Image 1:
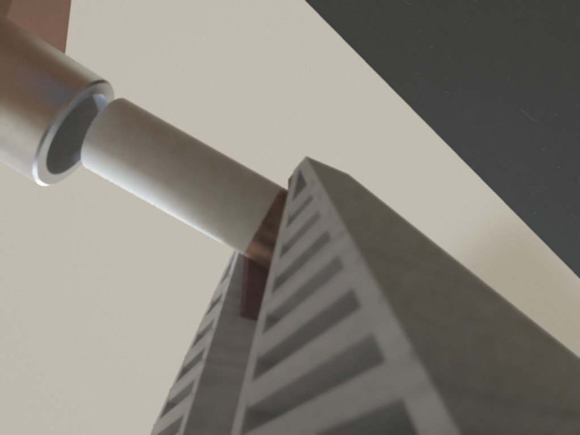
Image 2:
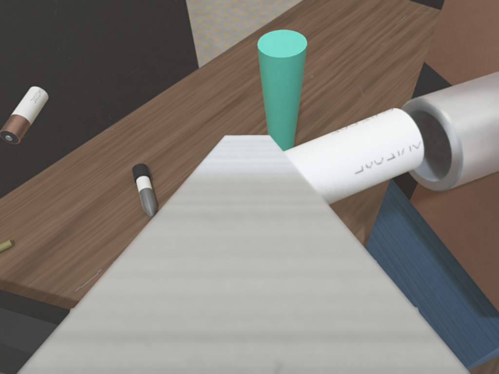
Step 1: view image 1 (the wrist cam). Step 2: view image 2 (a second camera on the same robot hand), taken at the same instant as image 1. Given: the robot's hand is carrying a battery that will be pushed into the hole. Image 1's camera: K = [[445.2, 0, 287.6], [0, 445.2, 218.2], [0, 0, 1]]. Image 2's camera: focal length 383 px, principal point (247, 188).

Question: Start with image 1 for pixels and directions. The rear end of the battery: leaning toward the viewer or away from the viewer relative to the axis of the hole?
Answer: toward
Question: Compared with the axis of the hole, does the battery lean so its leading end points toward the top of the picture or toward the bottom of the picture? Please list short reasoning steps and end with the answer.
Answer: Leading end at (105, 132)
30 mm back along its center line: (250, 213)
If it were straight, that would be at (246, 219)
The difference has a component of 6.9 px toward the top of the picture
At about 5.41 px/mm, that's 6.9 / 5.41 = 1.3 mm
Its rear end leans asin(1.3 / 30) = 2° that way, so its leading end points toward the bottom of the picture
So: down
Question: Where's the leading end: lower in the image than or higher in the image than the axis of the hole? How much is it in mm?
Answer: 2.8 mm higher
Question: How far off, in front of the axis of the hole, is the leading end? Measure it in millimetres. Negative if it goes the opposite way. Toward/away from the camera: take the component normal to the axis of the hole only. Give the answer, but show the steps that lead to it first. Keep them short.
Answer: Image 1: leading end at (105, 132), hole at (78, 134)
Image 2: leading end at (403, 138), hole at (424, 146)
Let g be the gap along the axis, d the offset away from image 1's camera, and s the offset downward in image 1
s ≈ -2.8 mm
In image 1 it looks 3.3 mm out along the axis: 0.93 g + 0.36 d + 0.01 s = 3.3
In image 2 it looks -3.2 mm across the axis (down is positive): -0.97 d + 0.23 s = -3.2
Solving: g = 2.6 mm, d = 2.6 mm
So: -2.6
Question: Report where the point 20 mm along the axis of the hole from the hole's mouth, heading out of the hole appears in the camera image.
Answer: (178, 196)
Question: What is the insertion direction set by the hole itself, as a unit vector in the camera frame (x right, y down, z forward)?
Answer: [-0.84, -0.53, -0.10]
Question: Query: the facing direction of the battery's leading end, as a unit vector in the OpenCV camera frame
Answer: [-0.87, -0.49, -0.03]
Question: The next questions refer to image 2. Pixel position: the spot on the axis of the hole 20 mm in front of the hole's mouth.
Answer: (342, 174)
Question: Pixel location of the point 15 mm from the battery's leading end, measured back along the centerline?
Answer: (344, 162)
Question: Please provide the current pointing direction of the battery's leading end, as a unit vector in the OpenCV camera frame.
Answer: [0.92, -0.37, 0.11]
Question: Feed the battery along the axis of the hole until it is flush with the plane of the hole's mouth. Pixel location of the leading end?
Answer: (413, 134)
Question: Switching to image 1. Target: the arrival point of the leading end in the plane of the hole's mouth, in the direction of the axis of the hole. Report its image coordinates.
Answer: (92, 124)
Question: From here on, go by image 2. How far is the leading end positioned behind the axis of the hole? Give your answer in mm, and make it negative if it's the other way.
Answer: 2.2
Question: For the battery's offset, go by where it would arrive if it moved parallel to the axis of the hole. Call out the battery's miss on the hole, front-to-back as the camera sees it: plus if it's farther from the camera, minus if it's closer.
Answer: +2.2 mm
